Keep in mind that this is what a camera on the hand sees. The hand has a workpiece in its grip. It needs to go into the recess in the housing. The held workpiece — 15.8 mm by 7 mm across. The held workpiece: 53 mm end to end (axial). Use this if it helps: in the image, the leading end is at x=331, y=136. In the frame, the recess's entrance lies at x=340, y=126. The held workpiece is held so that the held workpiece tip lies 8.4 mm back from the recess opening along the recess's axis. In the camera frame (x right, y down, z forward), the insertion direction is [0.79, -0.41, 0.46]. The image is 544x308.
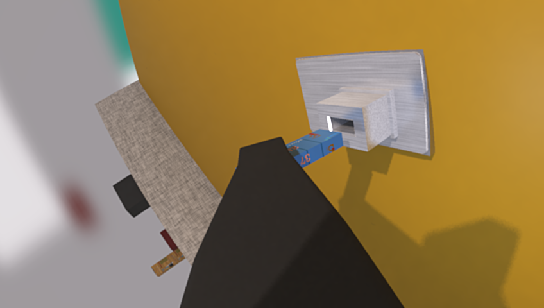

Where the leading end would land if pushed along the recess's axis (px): x=342, y=130
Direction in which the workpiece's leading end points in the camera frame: [0.79, -0.38, 0.48]
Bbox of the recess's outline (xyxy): [328, 117, 354, 135]
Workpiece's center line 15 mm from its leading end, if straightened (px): x=311, y=148
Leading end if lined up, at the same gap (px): x=330, y=132

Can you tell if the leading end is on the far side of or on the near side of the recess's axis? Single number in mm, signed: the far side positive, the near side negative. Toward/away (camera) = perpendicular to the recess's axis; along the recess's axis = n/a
1.0

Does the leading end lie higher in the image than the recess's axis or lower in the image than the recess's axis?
Lower

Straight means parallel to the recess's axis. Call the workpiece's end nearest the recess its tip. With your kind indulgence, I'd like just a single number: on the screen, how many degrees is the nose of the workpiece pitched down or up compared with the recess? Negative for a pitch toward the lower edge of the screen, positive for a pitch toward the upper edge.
-2°
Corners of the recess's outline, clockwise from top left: x=328, y=117, x=351, y=121, x=354, y=135, x=330, y=130

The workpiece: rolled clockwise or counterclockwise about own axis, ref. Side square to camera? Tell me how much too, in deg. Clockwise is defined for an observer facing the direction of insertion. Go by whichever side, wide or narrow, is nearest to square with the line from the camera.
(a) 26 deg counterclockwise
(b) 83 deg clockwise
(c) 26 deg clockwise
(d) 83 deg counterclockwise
c
